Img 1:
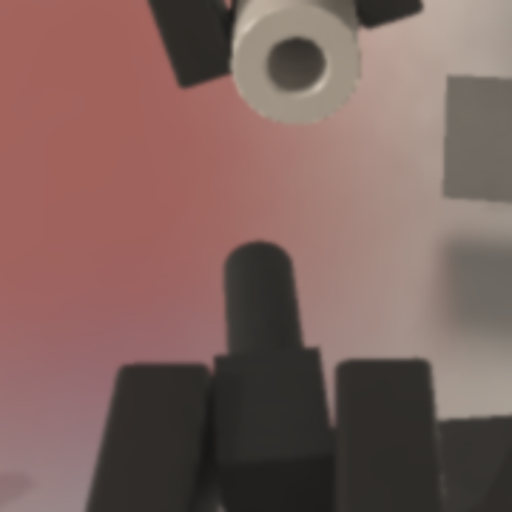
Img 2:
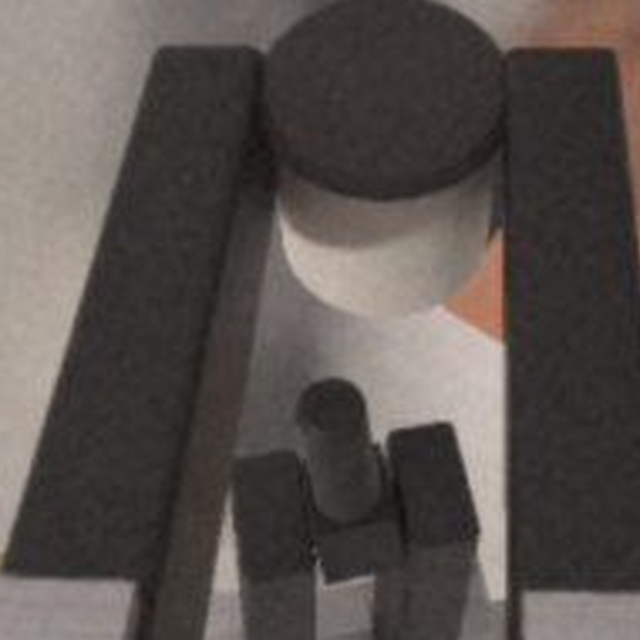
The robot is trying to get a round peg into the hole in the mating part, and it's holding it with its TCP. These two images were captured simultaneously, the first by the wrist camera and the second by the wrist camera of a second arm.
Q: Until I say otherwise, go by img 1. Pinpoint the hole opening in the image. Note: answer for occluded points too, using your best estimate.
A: [296, 67]
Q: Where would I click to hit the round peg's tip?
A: [257, 265]
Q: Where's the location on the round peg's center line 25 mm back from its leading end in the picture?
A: [266, 357]
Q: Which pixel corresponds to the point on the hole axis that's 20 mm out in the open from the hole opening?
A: [297, 112]
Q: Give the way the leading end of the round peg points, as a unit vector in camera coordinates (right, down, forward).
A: [-0.07, -0.59, 0.81]
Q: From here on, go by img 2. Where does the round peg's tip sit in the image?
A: [330, 406]
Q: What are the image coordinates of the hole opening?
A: [385, 228]
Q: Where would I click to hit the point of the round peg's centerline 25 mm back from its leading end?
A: [343, 471]
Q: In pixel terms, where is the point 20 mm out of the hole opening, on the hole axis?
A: [385, 309]
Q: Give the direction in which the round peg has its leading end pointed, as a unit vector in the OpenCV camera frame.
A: [-0.06, -0.66, -0.75]
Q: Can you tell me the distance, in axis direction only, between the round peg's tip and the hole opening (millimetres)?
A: 59.9 mm
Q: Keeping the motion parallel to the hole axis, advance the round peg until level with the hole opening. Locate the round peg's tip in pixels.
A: [317, 190]
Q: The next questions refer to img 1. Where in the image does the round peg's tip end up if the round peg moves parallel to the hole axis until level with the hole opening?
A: [262, 103]
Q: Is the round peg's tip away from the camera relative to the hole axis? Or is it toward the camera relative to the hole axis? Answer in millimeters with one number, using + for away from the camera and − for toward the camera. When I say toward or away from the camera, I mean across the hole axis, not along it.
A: 8.1
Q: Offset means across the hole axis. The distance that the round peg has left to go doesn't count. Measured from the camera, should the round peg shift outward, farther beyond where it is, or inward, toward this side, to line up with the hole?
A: Inward
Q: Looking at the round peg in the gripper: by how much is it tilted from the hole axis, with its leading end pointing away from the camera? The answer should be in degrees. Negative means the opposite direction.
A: 0
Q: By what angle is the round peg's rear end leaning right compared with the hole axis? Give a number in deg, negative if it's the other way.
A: 4
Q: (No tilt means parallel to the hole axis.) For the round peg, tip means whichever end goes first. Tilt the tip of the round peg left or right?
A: Right
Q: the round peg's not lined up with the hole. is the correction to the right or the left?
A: to the right
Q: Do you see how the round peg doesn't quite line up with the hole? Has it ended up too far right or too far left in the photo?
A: It's ended up too far left.
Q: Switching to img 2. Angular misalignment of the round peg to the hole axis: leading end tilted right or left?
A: Left
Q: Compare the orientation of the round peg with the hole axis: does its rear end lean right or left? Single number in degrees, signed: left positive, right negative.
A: -4
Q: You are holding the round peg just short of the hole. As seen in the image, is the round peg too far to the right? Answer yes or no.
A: No
